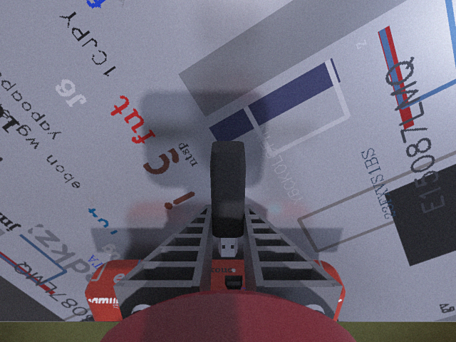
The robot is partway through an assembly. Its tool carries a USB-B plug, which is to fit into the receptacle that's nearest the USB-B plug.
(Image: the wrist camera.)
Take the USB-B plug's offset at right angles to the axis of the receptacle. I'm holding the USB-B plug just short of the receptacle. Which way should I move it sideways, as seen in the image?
Right.

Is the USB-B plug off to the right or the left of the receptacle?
It's off to the left.

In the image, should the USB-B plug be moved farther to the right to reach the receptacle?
Yes
